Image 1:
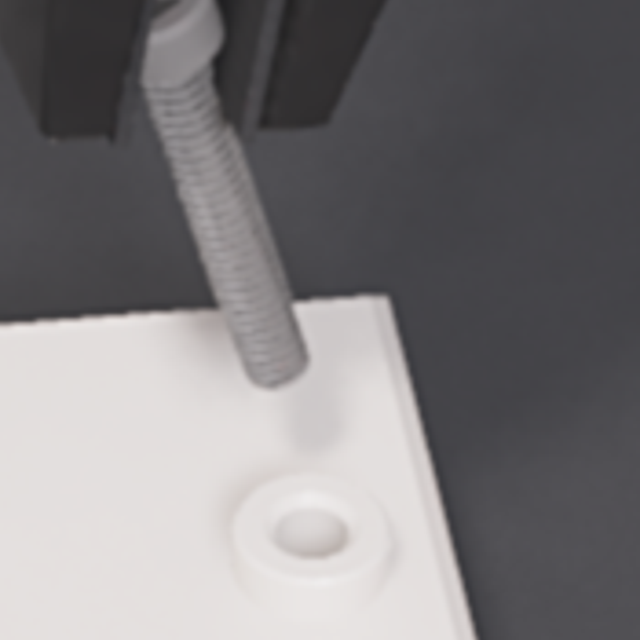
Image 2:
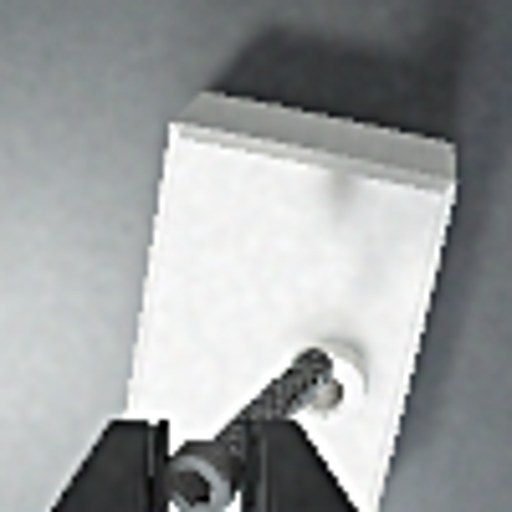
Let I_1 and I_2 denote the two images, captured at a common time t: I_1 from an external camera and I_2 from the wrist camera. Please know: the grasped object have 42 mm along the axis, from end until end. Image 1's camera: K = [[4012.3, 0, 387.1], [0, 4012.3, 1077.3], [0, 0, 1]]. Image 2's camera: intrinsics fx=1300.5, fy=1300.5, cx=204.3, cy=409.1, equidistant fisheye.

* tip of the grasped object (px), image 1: (278, 366)
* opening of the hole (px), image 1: (312, 525)
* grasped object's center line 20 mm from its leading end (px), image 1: (220, 199)
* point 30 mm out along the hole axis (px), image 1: (323, 254)
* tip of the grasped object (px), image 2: (316, 366)
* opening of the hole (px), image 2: (323, 394)
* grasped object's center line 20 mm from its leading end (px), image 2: (263, 418)
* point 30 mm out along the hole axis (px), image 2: (305, 482)
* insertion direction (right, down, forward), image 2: [0.16, -0.41, 0.90]
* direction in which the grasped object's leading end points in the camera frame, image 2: [0.42, -0.37, 0.83]
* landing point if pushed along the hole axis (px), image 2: (322, 340)
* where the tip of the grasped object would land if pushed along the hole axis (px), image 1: (275, 458)

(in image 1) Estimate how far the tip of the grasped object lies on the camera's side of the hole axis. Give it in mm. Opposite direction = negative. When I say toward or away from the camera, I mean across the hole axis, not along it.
-8.2

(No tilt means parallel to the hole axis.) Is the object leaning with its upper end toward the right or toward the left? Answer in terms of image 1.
Its upper end is leaning toward the left.

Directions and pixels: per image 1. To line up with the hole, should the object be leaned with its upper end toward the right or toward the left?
Its upper end should be leaned toward the right.

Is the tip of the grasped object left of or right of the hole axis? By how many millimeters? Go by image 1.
3.4 mm left

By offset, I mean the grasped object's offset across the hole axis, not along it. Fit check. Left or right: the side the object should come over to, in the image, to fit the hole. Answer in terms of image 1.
Right

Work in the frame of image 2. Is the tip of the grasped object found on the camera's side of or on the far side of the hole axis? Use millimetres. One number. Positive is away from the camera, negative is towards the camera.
-8.7

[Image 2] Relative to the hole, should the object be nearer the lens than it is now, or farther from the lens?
Farther
